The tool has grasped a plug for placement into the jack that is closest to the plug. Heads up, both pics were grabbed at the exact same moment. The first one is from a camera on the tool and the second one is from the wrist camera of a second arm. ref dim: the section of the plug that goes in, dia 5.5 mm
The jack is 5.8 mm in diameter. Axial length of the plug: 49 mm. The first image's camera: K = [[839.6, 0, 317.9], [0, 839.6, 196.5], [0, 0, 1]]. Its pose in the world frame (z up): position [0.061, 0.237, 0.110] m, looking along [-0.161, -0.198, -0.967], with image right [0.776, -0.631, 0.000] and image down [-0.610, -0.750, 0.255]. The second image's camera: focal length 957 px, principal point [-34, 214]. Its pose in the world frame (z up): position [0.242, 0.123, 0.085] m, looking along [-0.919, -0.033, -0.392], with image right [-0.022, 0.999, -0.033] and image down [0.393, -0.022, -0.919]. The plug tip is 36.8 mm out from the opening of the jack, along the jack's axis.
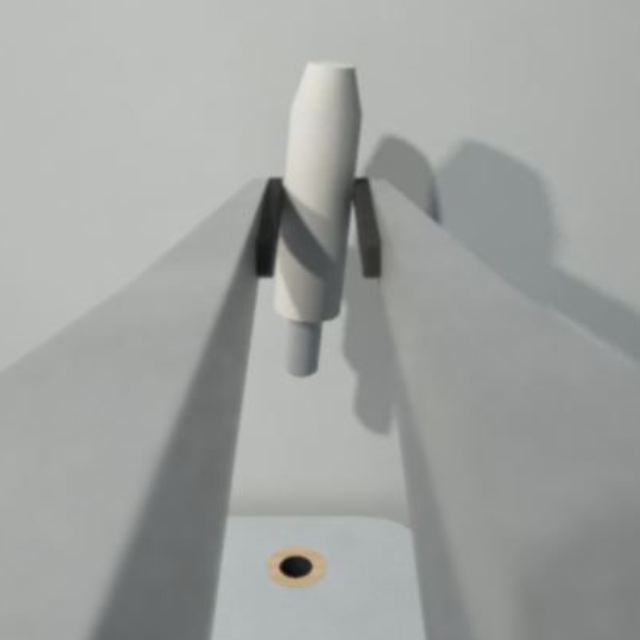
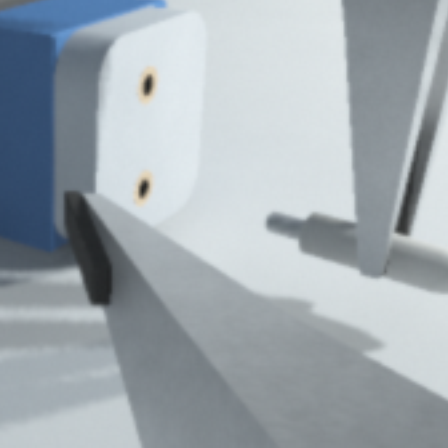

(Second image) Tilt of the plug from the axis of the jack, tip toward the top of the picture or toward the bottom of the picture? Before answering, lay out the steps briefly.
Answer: Tip at [268, 220]
30 mm back along its center line: [386, 254]
If it were straight, that would be at [391, 250]
The difference has a component of 5.0 px toward the bottom of the picture
At about 4.3 px/mm, that's 5.0 / 4.3 = 1.2 mm
Its rear end leans asin(1.2 / 30) = 2° that way, so its tip points toward the top of the picture
Answer: up

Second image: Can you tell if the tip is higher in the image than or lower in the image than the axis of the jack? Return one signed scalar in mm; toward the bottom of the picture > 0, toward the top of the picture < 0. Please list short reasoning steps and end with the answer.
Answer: Tip at [268, 220], jack at [143, 188]
Gap along the axis ≈ 36.8 mm
Pushed straight in, it lands at [141, 189]
Its miss has a component of 1.4 px toward the bottom of the picture
Scale that way ≈ 3.62 px/mm
Offset = 1.4 / 3.62 = 0.4 mm
Answer: +0.4

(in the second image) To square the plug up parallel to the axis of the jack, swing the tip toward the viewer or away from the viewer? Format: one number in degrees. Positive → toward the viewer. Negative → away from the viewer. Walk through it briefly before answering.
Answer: If it were straight, the plug would be seen about 70° from end-on
It's seen about 65° from end-on
Its rear end leans 70 - 65 = 5° toward the viewer, so its tip points away from the viewer
Answer: +5

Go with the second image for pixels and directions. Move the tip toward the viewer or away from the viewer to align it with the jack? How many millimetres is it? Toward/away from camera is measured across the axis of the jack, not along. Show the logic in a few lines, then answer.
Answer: The second image: tip at [268, 220], jack at [143, 188]
The first image: tip at [300, 371], jack at [295, 566]
Let g be the gap along the axis, d the offset away from the second image's camera, and s the offset downward in the second image
s ≈ 0.4 mm
In the second image it looks 32.1 mm out along the axis: 0.89 g + 0.46 d = 32.1
In the first image it looks 1.0 mm across the axis (right is positive): -0.9 d + 0.44 s = 1.0
Solving: g = 36.5 mm, d = -0.9 mm
Answer: 0.9 mm away

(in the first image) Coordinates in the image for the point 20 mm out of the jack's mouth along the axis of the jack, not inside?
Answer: [295, 464]

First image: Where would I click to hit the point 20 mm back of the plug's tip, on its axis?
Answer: [312, 254]

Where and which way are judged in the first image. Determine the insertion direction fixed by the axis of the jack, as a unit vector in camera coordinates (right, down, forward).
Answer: [0.00, 0.97, 0.25]

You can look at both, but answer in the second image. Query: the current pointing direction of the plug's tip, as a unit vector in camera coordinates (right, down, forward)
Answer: [-0.69, -0.26, 0.67]

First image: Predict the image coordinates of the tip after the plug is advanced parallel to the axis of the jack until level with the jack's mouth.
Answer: [301, 566]

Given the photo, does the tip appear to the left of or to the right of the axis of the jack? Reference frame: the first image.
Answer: right

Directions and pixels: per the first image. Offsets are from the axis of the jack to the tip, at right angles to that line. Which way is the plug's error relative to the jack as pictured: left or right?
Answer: Right
